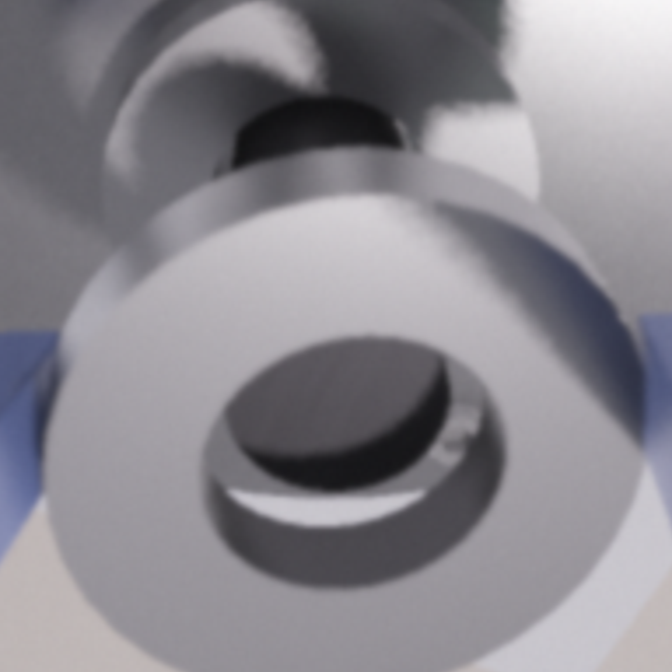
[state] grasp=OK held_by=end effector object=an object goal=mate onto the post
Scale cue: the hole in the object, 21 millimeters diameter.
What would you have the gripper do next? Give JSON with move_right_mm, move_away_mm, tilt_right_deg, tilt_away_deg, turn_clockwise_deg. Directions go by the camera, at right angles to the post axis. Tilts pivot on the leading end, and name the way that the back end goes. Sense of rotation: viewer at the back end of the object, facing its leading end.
{"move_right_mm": -0.1, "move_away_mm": 3.4, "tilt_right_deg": -6, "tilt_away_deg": 0, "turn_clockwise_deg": 0}
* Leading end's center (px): (340, 406)
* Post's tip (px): (338, 400)
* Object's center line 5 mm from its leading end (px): (350, 448)
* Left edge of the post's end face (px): (224, 410)
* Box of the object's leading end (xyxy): [46, 146, 617, 629]
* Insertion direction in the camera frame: [-0.07, -0.43, 0.90]
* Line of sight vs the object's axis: 36 degrees
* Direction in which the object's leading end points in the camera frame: [-0.16, -0.43, 0.89]
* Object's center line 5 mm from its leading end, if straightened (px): (343, 449)
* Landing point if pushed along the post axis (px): (337, 362)
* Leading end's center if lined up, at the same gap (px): (341, 445)
